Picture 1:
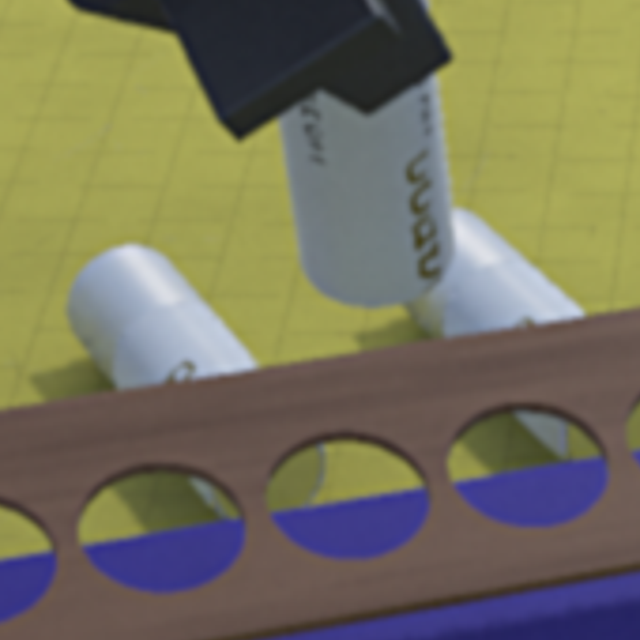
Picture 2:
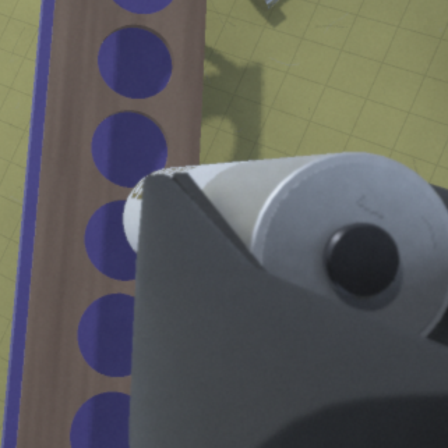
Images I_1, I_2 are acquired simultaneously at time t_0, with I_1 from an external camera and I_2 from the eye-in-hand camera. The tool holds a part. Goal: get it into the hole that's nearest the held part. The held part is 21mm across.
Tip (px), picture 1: (378, 249)
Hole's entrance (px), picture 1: (348, 494)
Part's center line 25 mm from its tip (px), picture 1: (361, 126)
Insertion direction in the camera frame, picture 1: [-0.16, 0.68, 0.71]
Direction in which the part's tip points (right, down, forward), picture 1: [-0.01, 0.67, 0.75]
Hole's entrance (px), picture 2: (124, 239)
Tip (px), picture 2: (173, 218)
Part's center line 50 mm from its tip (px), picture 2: (273, 240)
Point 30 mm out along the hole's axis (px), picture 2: (151, 231)
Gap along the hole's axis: 51.4 mm
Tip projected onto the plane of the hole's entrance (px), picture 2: (122, 236)
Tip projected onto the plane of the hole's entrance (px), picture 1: (353, 489)
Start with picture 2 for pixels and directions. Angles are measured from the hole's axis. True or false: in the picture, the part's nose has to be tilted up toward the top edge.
False
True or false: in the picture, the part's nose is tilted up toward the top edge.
True
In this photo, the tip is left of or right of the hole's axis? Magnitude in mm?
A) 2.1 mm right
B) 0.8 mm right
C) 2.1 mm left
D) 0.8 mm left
D
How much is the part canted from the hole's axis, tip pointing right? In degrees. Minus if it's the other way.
+2
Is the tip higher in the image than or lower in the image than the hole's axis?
Higher
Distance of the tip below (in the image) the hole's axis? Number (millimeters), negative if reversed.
-1.0
